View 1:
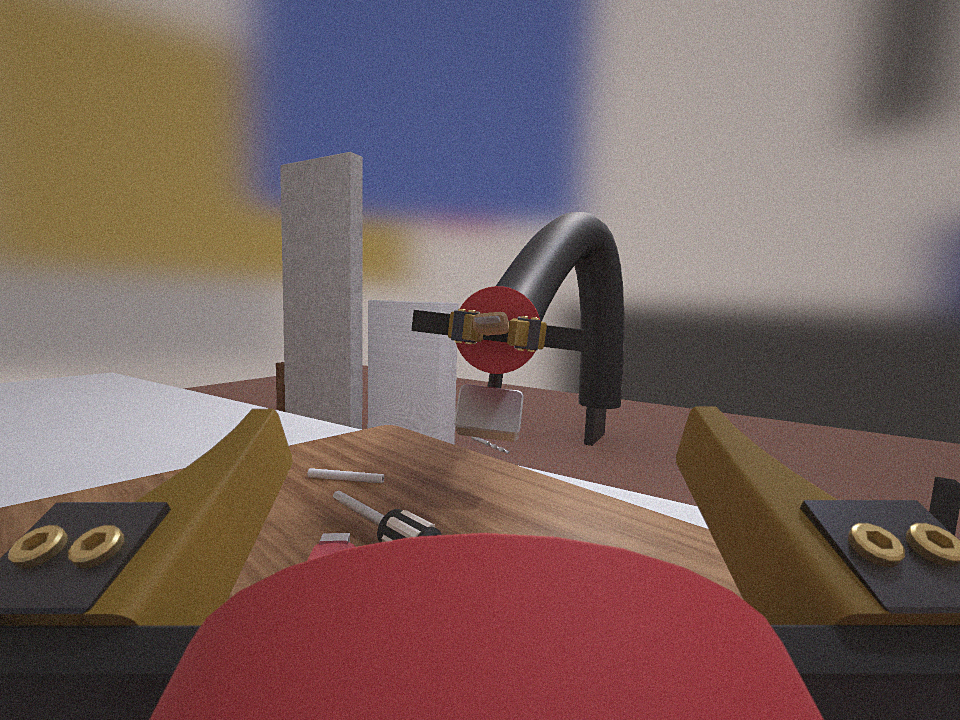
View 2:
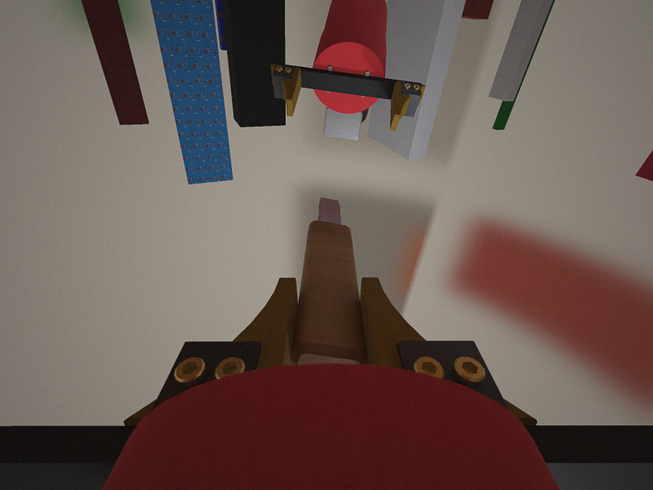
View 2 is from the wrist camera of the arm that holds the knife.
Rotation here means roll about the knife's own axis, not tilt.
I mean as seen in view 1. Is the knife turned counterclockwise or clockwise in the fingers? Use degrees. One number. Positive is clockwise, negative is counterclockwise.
-12

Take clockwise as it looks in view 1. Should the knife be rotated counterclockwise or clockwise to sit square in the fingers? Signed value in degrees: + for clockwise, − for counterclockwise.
12

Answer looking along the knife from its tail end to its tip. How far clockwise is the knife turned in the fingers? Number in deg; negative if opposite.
12
